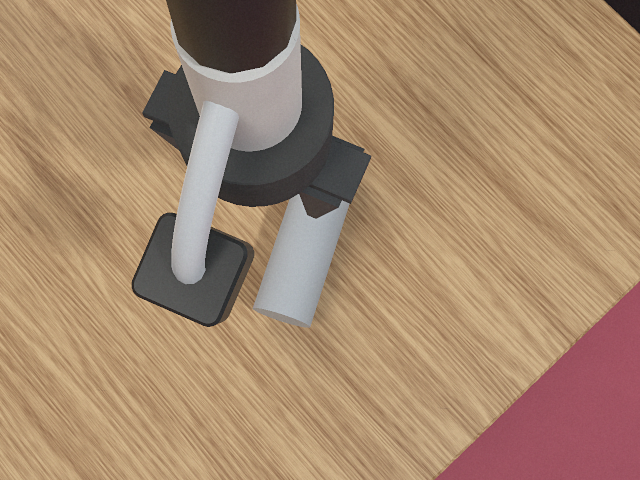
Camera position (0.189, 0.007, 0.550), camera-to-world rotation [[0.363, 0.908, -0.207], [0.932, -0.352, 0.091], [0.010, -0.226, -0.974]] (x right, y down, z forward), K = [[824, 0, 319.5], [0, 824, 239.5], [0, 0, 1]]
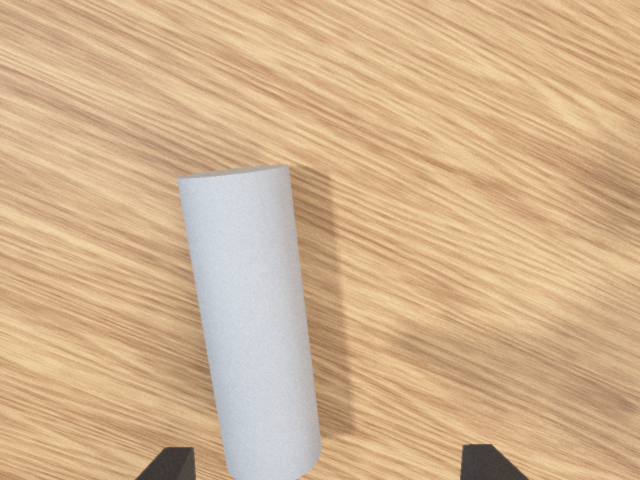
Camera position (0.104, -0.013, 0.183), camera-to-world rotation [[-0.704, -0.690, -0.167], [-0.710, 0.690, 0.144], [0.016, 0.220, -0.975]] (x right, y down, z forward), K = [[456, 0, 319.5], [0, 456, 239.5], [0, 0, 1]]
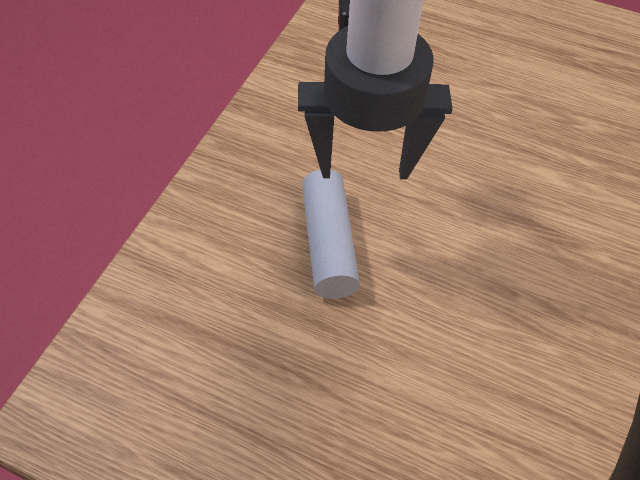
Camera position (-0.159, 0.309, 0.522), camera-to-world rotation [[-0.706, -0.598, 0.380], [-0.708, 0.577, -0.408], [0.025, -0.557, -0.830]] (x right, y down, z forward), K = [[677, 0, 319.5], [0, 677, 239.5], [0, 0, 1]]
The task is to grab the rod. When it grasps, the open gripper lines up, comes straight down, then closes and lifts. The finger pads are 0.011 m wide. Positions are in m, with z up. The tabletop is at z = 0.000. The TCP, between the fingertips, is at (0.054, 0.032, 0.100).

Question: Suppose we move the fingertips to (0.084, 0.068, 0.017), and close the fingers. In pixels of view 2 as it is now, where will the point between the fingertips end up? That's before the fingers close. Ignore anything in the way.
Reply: (200, 325)

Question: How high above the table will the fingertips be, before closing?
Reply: 0.017 m

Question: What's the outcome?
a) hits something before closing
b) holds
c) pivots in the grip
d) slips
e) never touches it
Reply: a

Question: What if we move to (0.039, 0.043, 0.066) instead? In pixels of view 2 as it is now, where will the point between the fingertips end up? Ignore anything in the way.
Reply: (332, 437)

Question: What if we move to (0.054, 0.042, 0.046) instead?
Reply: (299, 367)
